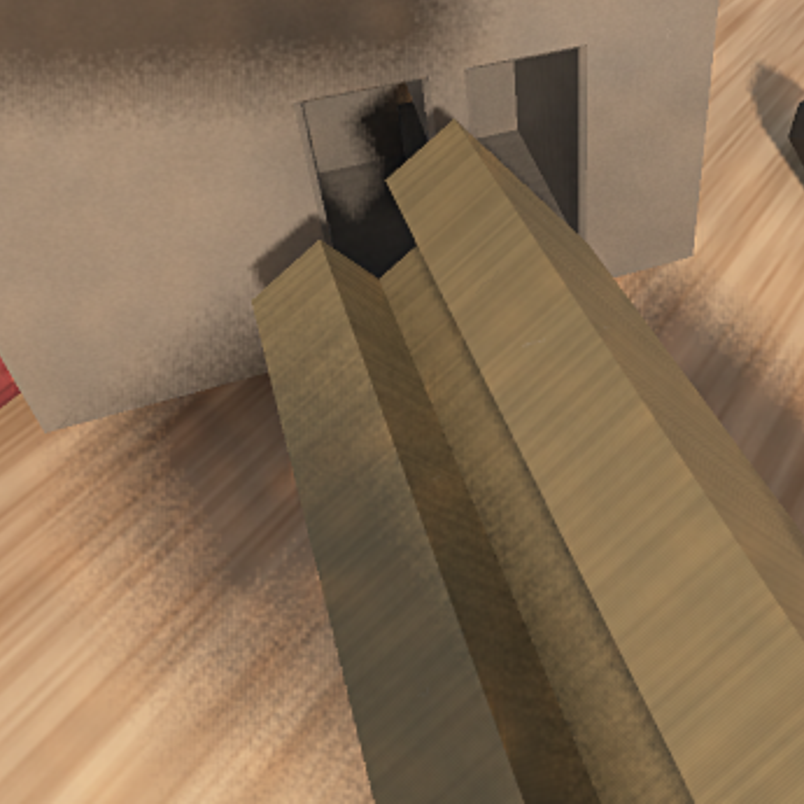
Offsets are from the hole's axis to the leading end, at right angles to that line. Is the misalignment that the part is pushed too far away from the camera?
Yes

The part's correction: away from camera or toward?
Toward the camera.

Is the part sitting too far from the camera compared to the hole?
Yes

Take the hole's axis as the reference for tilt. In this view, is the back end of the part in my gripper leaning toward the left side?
No

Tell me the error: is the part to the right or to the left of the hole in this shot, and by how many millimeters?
To the left, 8.2 millimeters

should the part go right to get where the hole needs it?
yes

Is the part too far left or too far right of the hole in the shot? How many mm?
Left, 8.2 mm

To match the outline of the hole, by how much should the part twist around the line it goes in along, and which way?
Clockwise, 33°.

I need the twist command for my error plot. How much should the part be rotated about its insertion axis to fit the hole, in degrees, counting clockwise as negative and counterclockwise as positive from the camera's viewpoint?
-33°
